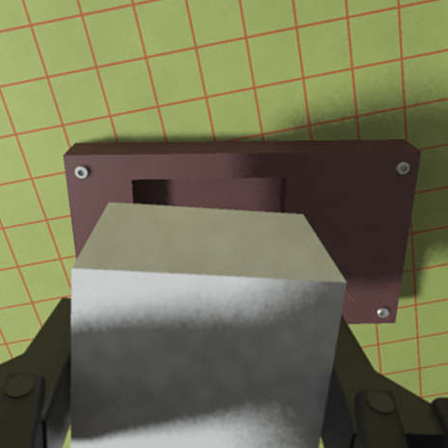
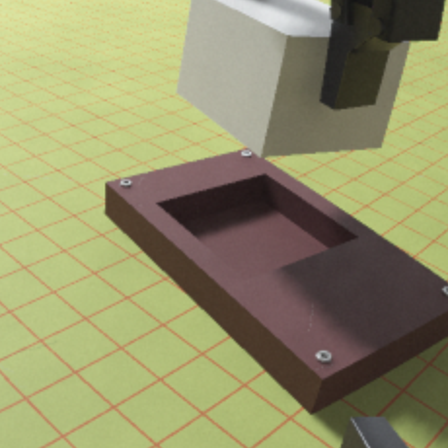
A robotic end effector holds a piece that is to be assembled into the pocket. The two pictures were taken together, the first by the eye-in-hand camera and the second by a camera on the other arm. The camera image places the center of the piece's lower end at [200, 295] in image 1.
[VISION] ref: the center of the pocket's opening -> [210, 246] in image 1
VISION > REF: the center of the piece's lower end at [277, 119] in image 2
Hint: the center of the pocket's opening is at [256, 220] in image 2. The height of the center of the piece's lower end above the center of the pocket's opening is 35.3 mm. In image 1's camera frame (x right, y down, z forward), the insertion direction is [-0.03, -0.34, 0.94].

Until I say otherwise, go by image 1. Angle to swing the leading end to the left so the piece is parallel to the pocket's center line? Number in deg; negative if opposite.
-1
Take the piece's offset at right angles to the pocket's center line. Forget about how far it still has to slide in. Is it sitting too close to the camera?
Yes
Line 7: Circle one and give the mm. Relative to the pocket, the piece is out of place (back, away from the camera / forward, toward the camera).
Forward, toward the camera, 5.3 mm
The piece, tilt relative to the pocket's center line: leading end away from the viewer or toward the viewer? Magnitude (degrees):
5° away
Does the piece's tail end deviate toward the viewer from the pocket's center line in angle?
yes
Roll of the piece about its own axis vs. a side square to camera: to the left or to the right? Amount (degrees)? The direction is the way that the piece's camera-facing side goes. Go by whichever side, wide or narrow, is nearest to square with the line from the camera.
5° right
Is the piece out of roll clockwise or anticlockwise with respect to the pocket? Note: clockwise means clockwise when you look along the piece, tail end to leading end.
clockwise
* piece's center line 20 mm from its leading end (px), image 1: [201, 342]
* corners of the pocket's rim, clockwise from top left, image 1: [131, 179], [286, 177], [280, 307], [141, 310]
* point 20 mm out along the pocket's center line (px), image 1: [210, 280]
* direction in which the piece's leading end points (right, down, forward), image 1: [-0.06, -0.25, 0.97]
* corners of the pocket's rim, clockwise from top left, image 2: [155, 202], [265, 173], [358, 237], [245, 280]
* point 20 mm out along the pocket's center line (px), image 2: [265, 167]
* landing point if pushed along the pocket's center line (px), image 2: [263, 212]
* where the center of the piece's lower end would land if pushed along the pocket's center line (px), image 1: [202, 233]
